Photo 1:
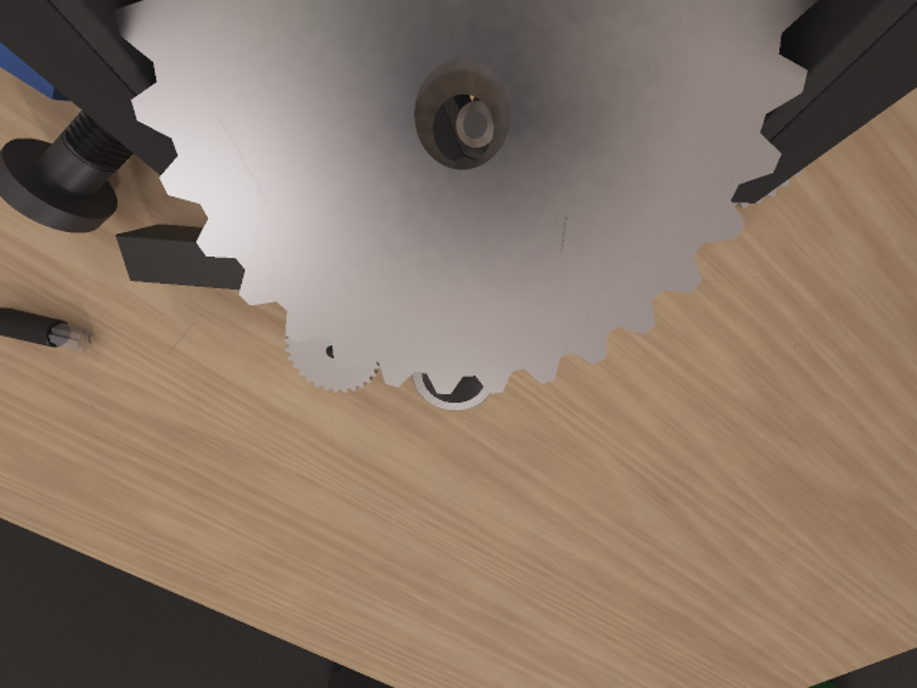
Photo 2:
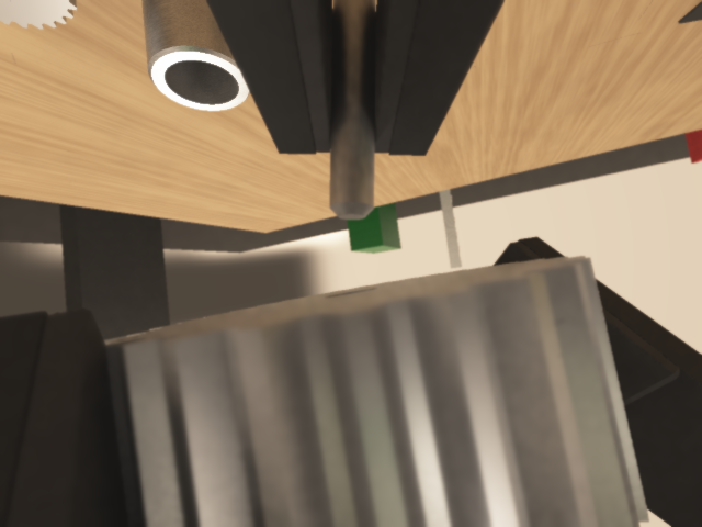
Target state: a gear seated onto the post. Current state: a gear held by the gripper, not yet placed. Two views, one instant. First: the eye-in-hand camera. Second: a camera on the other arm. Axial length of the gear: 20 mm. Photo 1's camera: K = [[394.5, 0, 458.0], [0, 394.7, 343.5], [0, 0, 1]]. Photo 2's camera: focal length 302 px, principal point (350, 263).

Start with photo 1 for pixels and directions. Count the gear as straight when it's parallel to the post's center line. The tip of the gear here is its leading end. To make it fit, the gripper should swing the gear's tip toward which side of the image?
Right
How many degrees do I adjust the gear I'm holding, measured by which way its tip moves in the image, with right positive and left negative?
10°
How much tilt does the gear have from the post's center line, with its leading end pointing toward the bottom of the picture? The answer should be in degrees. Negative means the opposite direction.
+5
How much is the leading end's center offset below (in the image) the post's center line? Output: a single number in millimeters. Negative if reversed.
+0.1
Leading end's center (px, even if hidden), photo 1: (463, 129)
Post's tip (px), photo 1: (475, 125)
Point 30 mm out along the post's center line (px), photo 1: (418, 141)
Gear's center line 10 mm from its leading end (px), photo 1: (462, 124)
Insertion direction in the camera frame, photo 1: [0.18, -0.51, 0.84]
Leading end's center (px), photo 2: (350, 292)
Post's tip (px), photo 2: (351, 217)
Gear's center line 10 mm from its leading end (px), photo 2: (363, 370)
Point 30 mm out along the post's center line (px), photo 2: (348, 453)
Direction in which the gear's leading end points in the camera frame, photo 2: [-0.18, -0.98, 0.06]
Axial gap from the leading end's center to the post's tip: 9.9 mm
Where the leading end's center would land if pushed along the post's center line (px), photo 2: (351, 217)
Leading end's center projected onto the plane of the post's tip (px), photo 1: (475, 126)
